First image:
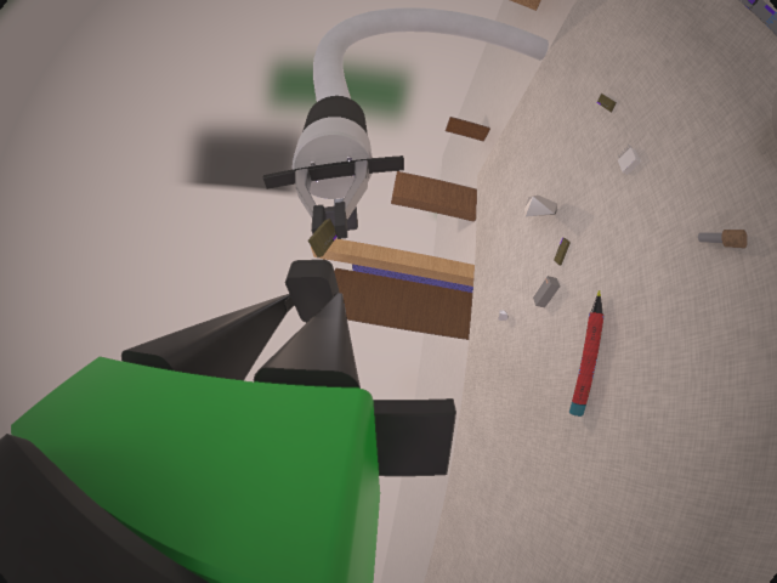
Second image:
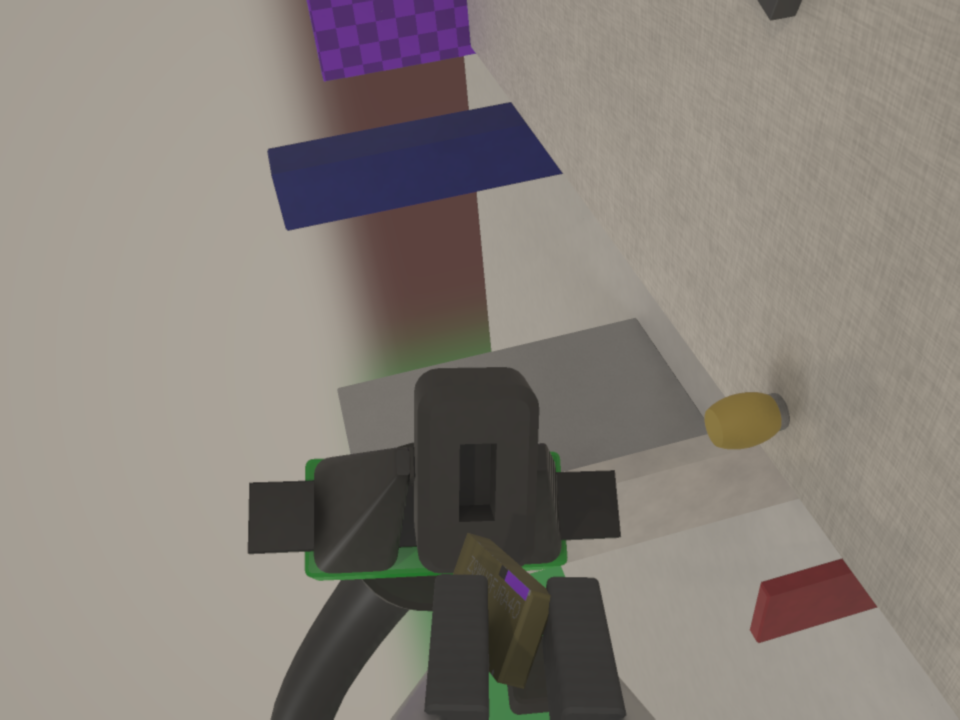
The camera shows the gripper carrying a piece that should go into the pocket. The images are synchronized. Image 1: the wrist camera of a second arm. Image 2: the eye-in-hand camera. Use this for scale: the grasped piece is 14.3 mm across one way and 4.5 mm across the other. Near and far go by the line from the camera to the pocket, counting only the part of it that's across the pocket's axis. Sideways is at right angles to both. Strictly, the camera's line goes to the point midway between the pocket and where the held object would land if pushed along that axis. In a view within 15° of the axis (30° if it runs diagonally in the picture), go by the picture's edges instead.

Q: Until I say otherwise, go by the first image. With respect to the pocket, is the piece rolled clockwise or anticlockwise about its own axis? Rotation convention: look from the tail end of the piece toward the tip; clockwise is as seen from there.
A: clockwise
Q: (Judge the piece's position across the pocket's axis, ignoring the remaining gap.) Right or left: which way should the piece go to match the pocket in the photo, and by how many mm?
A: Right, 7.6 mm
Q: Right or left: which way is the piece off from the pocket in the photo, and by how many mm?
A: Left, 7.6 mm
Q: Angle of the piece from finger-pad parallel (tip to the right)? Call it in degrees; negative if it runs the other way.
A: -18
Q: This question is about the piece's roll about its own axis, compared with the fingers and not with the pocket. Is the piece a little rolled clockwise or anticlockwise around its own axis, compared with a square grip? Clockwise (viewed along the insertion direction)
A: clockwise
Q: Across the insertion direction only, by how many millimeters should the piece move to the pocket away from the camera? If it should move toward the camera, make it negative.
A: +4.1 mm
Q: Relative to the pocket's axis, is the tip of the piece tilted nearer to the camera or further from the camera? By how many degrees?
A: 5° nearer
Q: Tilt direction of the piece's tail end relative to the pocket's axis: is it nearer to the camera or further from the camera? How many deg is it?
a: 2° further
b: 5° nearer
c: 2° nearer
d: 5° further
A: d
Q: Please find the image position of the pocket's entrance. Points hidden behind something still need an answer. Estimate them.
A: [317, 283]
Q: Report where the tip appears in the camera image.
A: [314, 249]
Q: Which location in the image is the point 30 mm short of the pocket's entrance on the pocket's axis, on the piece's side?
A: [325, 250]
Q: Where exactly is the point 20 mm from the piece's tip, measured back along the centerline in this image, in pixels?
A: [326, 234]
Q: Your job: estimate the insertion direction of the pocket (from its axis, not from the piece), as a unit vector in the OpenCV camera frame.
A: [-0.02, 0.75, -0.66]
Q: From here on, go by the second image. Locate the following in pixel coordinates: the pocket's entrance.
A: [477, 483]
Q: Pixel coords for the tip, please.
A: [464, 572]
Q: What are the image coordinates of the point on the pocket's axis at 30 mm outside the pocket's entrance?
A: [499, 551]
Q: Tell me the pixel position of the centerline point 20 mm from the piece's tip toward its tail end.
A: [500, 611]
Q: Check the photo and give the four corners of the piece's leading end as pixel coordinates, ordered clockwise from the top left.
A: [468, 536], [484, 540], [460, 607], [444, 603]
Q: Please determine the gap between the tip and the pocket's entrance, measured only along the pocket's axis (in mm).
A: 24.5
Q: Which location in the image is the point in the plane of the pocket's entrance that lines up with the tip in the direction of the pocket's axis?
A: [451, 514]
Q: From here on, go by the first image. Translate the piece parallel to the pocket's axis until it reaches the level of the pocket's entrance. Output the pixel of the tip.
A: [307, 275]
